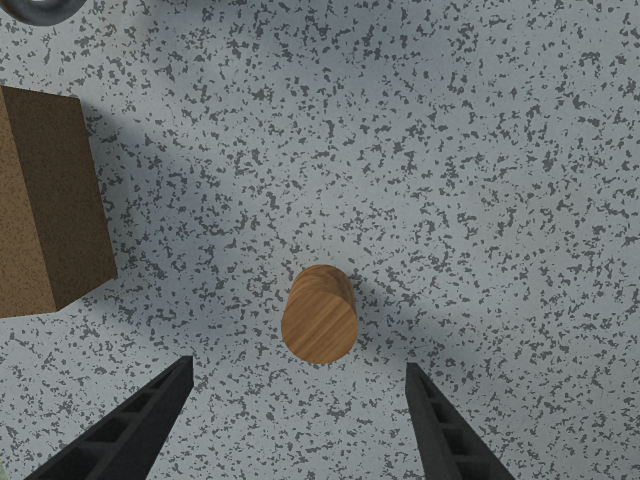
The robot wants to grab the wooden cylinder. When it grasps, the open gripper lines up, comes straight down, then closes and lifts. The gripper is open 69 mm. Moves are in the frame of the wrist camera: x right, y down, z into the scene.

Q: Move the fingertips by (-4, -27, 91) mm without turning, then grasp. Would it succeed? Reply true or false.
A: false

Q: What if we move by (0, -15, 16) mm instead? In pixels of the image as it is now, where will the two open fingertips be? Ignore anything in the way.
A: (205, 315) and (397, 321)

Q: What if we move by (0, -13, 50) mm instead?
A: (224, 308) and (384, 313)
